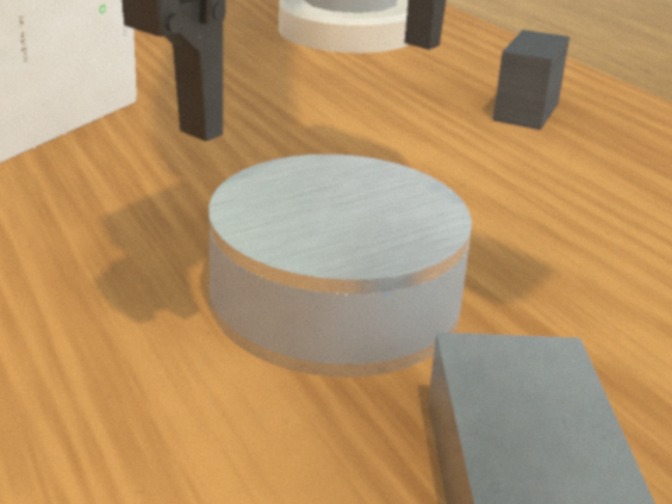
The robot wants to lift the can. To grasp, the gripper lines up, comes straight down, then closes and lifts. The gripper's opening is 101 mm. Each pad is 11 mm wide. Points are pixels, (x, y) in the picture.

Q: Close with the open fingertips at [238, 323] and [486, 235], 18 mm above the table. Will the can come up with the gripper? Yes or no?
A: Yes
